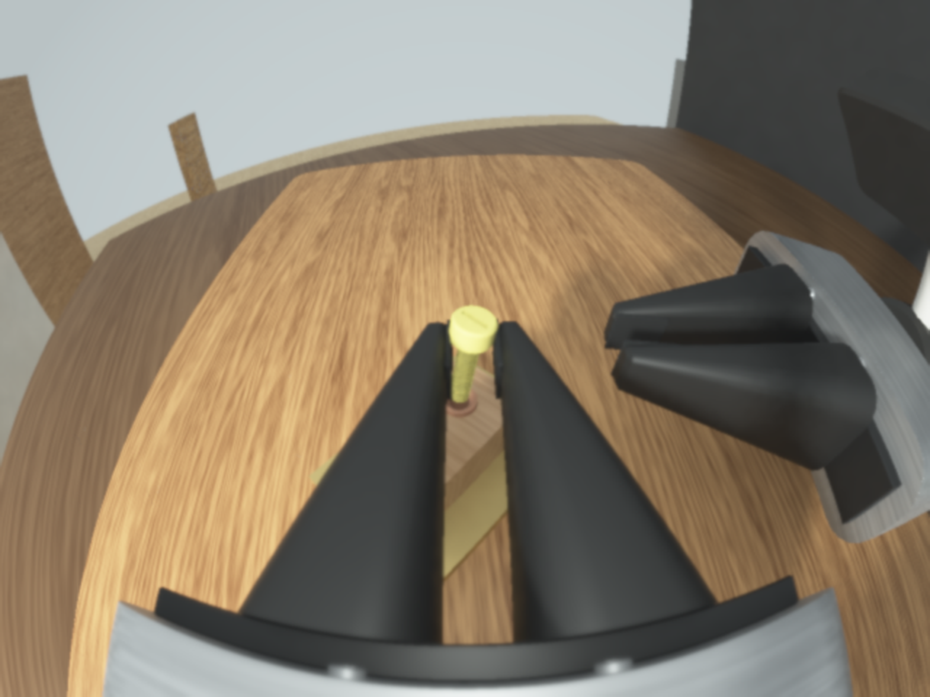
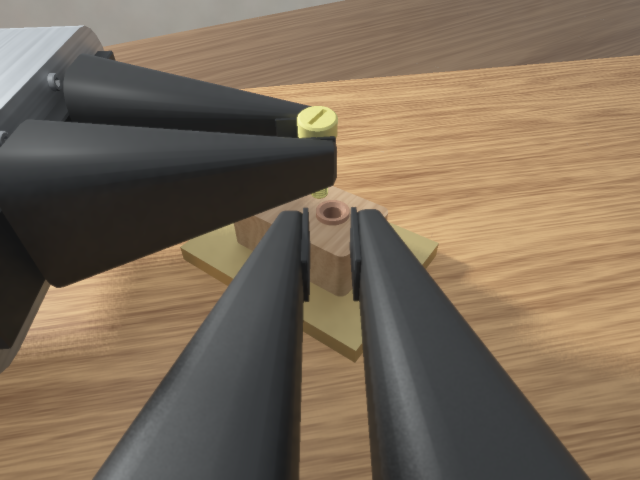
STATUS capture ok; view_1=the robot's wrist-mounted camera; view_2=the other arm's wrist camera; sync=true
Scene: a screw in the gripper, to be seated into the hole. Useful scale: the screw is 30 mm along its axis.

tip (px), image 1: (459, 395)
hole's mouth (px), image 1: (459, 399)
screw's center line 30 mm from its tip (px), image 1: (474, 320)
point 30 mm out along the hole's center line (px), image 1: (455, 330)
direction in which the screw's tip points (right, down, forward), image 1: [-0.14, 0.69, 0.71]
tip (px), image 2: (319, 193)
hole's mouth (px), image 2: (332, 210)
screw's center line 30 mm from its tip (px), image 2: (317, 117)
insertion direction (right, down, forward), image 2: [0.02, 0.73, 0.68]
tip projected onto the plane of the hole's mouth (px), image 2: (319, 211)
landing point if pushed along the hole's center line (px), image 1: (460, 410)
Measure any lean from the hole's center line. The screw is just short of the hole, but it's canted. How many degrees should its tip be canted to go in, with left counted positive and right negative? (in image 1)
-9.0°
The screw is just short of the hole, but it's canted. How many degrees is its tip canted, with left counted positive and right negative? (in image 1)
+9.0°
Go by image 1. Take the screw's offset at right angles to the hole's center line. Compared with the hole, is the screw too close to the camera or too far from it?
Too close
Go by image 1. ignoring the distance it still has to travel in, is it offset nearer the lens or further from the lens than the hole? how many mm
nearer the lens, 5 mm
